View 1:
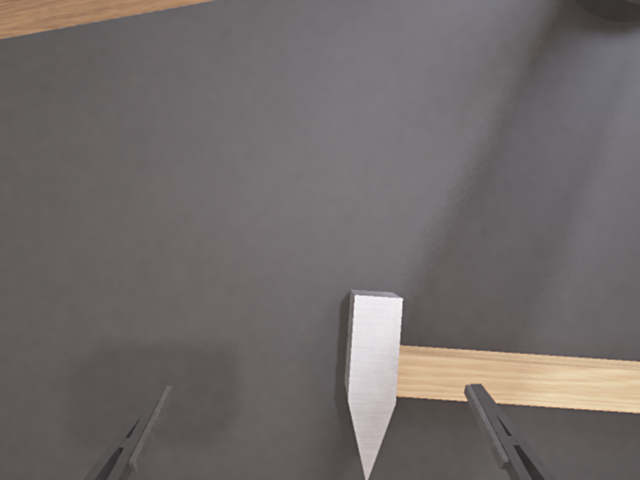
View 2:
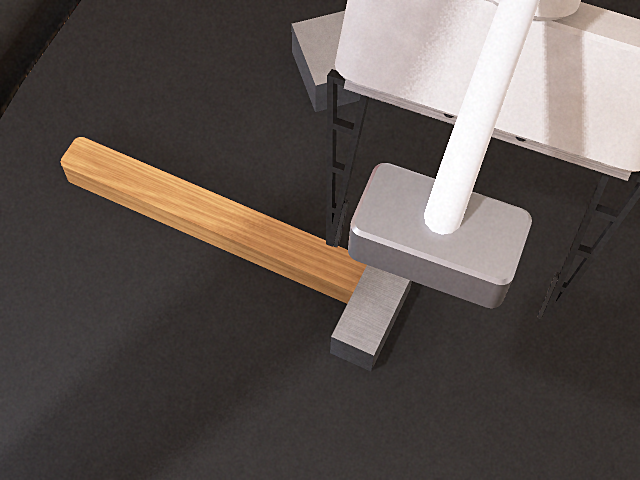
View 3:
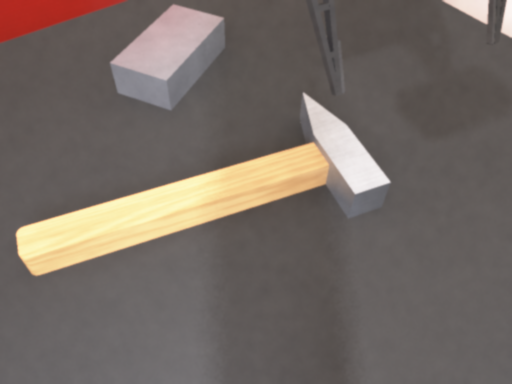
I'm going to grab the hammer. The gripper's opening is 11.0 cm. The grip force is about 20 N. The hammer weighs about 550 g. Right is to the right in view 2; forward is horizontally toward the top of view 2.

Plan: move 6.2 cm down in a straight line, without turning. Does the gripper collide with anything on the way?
No
